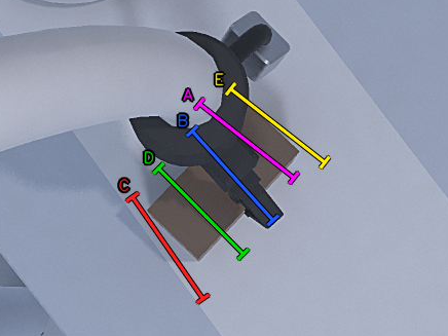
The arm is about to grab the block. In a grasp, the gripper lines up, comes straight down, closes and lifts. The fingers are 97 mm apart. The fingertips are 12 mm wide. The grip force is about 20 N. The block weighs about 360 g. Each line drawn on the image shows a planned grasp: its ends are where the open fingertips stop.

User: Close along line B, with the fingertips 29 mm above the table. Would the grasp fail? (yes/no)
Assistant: no
